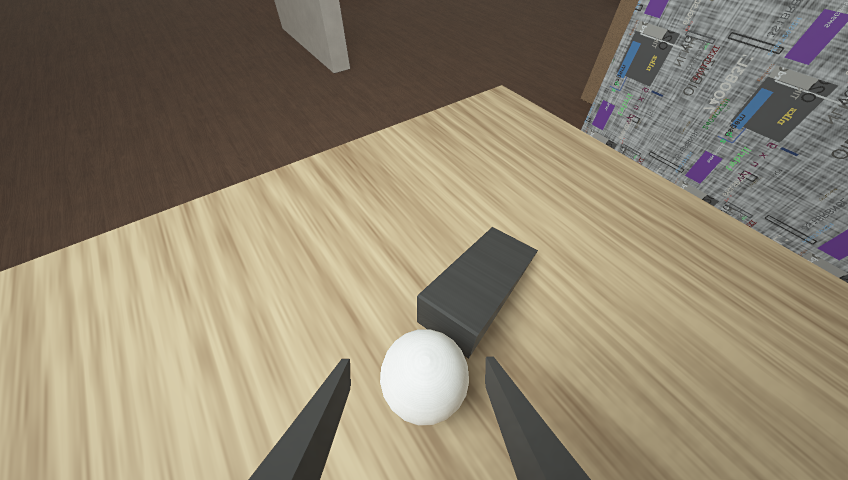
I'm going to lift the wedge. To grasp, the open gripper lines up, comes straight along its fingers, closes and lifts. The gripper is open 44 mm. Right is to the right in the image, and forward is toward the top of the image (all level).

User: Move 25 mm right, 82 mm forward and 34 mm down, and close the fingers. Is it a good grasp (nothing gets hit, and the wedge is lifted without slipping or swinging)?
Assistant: No.

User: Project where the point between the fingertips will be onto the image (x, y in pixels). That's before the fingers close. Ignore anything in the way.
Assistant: [463, 240]

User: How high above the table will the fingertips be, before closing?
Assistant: 57 mm

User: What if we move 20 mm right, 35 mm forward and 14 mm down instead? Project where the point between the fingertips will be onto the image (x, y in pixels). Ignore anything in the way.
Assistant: [465, 297]

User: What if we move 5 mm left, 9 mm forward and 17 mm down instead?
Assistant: [405, 360]
